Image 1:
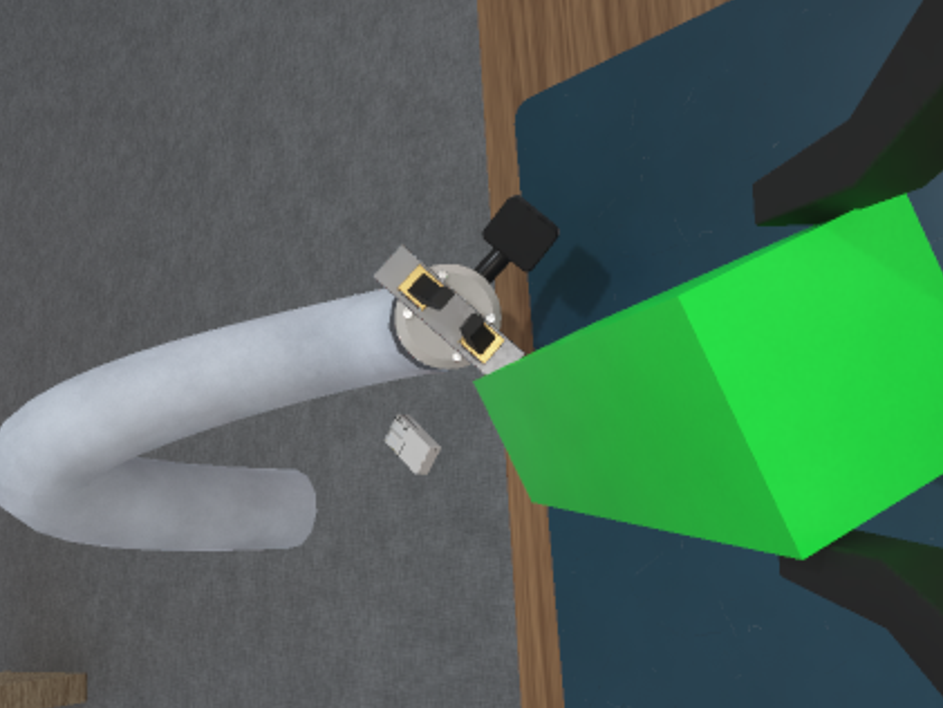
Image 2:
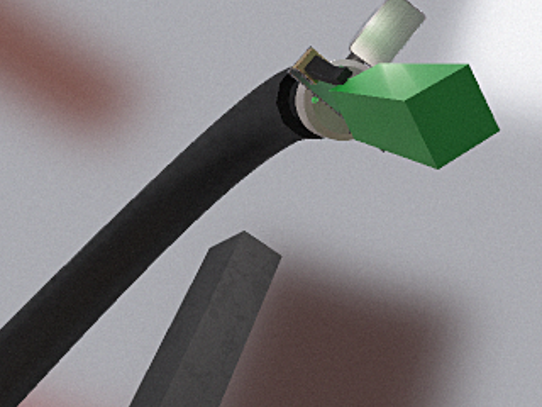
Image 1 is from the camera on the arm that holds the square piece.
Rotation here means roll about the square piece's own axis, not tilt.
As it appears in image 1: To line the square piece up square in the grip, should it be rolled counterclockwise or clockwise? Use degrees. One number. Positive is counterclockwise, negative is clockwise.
-22
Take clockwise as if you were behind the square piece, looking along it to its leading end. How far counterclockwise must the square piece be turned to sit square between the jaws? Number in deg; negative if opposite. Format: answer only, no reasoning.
-22
